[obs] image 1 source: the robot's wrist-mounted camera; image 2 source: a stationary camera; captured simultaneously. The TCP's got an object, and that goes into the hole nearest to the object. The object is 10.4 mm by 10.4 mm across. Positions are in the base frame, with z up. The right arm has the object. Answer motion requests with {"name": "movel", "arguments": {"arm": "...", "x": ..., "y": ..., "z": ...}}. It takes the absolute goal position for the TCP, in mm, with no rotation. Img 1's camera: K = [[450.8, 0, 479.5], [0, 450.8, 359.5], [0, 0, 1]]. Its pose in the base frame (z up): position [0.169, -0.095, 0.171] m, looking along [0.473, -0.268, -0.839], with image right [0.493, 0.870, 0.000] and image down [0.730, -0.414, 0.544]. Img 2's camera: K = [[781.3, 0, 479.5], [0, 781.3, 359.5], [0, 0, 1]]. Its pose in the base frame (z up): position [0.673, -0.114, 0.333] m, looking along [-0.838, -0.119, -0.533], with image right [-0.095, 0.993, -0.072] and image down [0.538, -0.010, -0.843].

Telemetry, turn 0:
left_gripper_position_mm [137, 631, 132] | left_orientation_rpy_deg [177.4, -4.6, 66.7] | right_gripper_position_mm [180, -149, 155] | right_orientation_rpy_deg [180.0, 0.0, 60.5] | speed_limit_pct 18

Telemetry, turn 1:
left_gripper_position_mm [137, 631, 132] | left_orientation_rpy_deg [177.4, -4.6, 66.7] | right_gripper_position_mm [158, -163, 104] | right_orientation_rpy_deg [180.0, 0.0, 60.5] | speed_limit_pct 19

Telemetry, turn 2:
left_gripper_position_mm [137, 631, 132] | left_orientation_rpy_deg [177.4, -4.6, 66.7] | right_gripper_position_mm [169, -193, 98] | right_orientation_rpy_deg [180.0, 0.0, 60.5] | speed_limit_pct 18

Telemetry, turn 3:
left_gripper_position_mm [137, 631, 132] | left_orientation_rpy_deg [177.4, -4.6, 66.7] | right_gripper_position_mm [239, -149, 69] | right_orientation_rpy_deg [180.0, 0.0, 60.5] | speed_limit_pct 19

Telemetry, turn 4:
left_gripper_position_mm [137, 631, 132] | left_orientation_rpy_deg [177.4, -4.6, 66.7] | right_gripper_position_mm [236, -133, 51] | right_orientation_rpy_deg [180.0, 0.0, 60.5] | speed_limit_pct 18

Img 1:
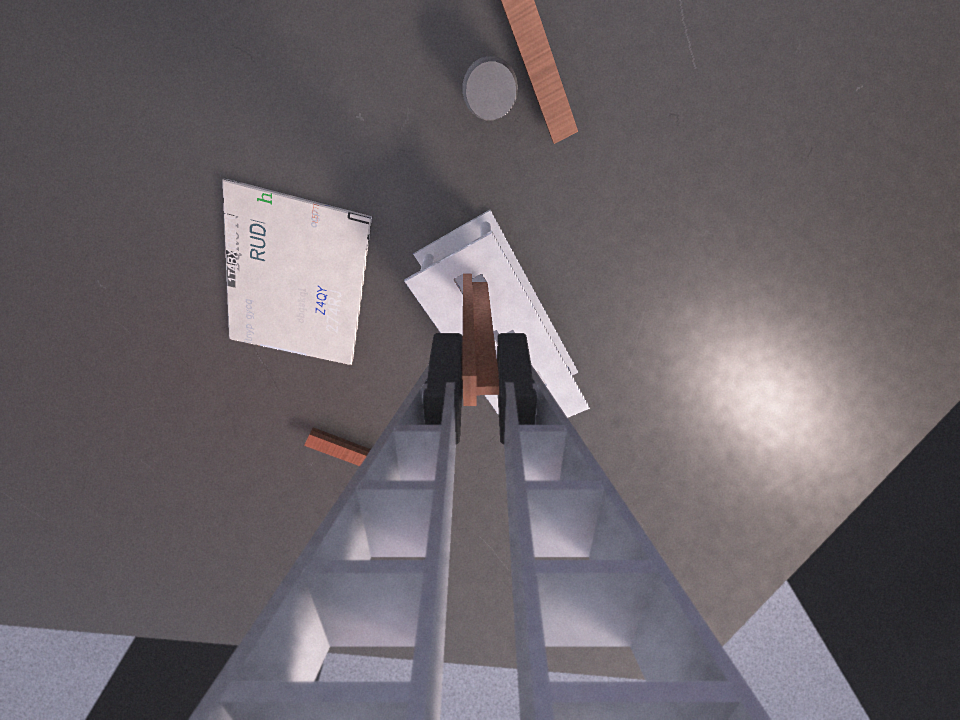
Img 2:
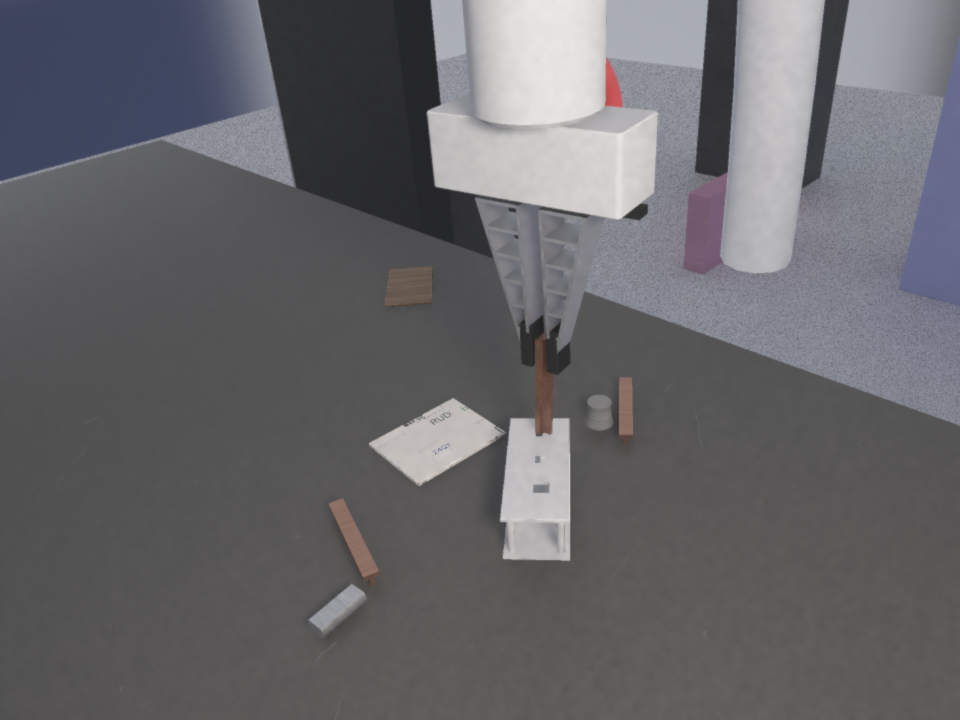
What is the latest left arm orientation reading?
[177.4, -4.6, 66.7]
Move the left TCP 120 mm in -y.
{"name": "movel", "arguments": {"arm": "left", "x": 137, "y": 511, "z": 132}}
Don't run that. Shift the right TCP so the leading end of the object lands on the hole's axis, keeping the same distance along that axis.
{"name": "movel", "arguments": {"arm": "right", "x": 235, "y": -134, "z": 51}}
